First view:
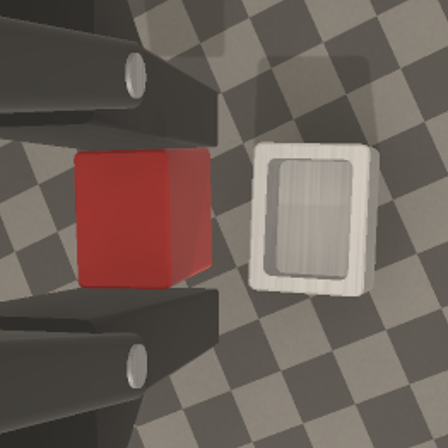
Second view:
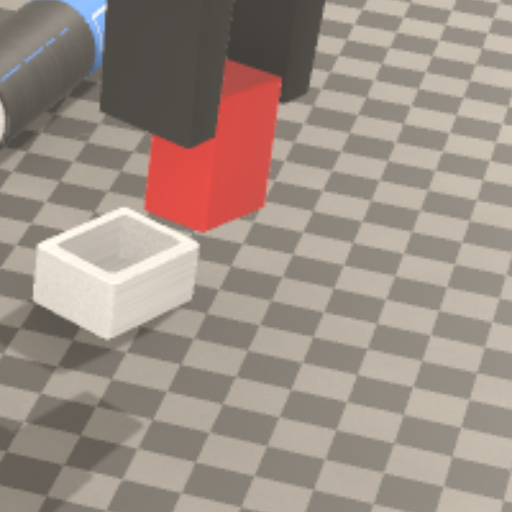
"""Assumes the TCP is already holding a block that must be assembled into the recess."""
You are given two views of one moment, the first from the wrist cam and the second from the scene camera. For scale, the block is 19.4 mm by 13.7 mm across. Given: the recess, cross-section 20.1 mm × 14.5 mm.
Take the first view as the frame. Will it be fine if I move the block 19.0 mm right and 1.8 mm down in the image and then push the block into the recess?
No. Swing the block's rear end 3.2° left and 3.9° up in the image, pivoting on its leading end. Roll it 2.6° clockwise, as seen from its rear end. Then make that move, and slide it straight in.
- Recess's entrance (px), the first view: (307, 218)
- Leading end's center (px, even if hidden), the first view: (170, 208)
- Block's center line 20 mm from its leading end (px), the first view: (131, 217)
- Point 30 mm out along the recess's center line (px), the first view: (263, 220)
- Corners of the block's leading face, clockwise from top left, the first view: (130, 151), (207, 149), (210, 265), (133, 264)
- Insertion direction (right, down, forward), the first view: [0.35, -0.03, 0.94]
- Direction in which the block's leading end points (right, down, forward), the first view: [0.30, -0.10, 0.95]
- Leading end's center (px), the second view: (204, 209)
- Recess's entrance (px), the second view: (119, 243)
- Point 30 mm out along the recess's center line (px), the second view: (136, 96)
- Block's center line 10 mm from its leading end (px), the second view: (210, 157)
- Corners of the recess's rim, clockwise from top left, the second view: (54, 244), (125, 213), (183, 242), (112, 274)
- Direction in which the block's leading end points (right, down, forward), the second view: [-0.07, 0.89, 0.44]
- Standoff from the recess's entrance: 15.3 mm
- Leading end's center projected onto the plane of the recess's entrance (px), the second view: (194, 284)
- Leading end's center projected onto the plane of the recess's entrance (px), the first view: (199, 208)
